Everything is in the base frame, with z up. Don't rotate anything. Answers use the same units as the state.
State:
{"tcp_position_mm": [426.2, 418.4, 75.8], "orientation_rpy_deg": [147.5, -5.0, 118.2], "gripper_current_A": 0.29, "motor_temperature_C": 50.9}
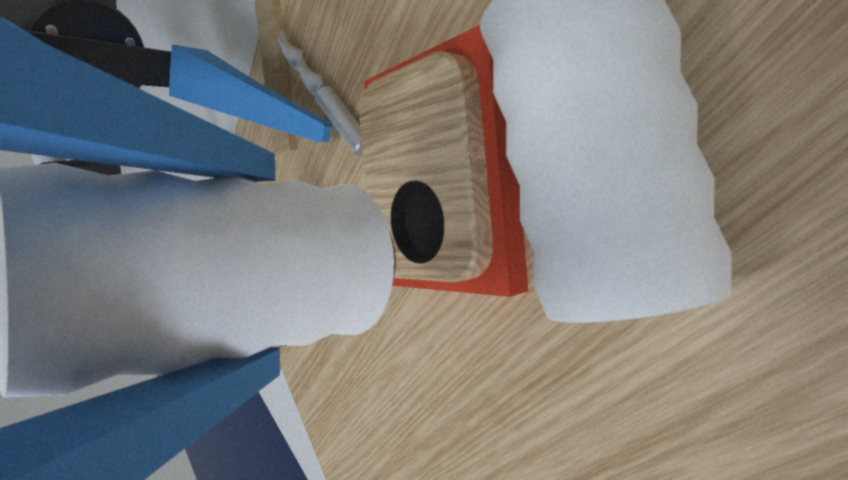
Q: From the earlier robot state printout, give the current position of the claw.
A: [426.2, 418.4, 75.8]
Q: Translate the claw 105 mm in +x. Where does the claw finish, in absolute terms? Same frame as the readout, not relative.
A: [531.2, 418.4, 75.8]
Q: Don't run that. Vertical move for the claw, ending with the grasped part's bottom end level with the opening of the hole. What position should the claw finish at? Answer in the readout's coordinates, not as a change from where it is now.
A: [426.2, 418.4, 45.3]
